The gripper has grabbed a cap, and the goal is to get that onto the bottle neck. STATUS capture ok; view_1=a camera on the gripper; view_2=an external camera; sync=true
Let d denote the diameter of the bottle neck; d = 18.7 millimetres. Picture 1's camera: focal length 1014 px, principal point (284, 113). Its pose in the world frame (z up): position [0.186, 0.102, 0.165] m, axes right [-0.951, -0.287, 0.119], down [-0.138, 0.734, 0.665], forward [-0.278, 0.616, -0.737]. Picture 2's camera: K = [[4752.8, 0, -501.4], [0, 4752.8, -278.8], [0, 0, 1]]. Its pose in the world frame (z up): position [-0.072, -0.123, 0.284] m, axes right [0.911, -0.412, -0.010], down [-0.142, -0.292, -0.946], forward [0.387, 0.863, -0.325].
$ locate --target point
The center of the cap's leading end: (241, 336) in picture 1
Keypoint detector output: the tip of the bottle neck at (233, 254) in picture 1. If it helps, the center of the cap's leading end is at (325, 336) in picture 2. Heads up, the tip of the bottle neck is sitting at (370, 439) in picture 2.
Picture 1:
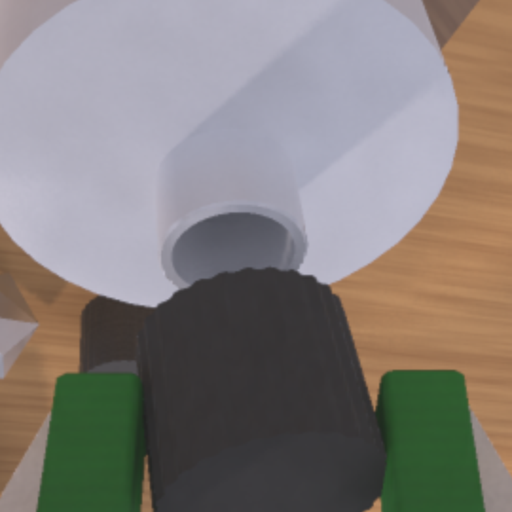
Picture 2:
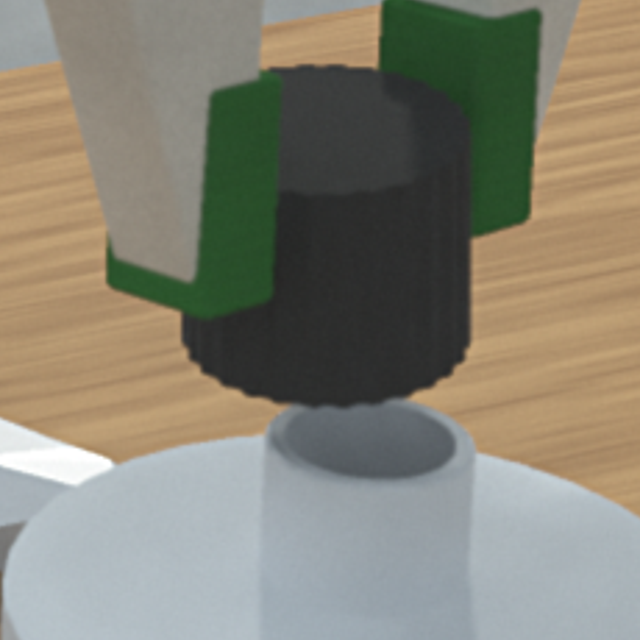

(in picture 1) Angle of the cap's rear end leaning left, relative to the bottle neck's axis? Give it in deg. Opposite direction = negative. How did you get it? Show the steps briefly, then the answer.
Leading end at (241, 336)
20 mm back along its center line: (272, 489)
If it were straight, that would be at (258, 490)
The difference has a component of 14.5 px right
At about 9.37 px/mm, that's 14.5 / 9.37 = 1.5 mm
Its rear end leans asin(1.5 / 20) = 4° that way, so its leading end points left
Final answer: -4
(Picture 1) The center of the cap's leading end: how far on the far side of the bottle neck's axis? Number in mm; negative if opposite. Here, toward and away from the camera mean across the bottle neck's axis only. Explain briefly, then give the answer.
Picture 1: leading end at (241, 336), bottle neck at (233, 254)
Picture 2: leading end at (325, 336), bottle neck at (370, 439)
Let g be the gap along the axis, d the offset away from picture 1's camera, and s the offset to the right in picture 1
s ≈ -0.1 mm
In picture 1 it looks 9.9 mm out along the axis: 0.76 g + 0.64 d = 9.9
In picture 2 it looks -4.5 mm across the axis (right is positive): -0.81 d - 0.58 s = -4.5
Solving: g = 8.3 mm, d = 5.6 mm
Final answer: 5.6
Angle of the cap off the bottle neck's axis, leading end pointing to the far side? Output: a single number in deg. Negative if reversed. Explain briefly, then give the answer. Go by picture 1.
If it were straight, the cap would be seen about 54° from end-on
It's seen about 55° from end-on
Its rear end leans 55 - 54 = 1° to the far side, so its leading end points to the near side
Final answer: -1
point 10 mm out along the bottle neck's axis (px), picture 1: (240, 320)
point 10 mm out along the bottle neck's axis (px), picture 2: (375, 338)
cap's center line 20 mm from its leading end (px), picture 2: (323, 137)
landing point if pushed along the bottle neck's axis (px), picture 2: (321, 418)
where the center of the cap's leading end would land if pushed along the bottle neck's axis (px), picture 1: (236, 282)
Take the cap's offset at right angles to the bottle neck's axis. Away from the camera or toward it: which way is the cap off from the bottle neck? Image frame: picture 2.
away
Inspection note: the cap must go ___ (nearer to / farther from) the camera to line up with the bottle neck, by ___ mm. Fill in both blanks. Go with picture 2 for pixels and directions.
Nearer to, 3.3 mm
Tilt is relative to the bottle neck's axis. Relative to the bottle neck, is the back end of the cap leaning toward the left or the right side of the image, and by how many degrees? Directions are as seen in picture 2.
Toward the left side, 3 degrees
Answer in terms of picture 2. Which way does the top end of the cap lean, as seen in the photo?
Left
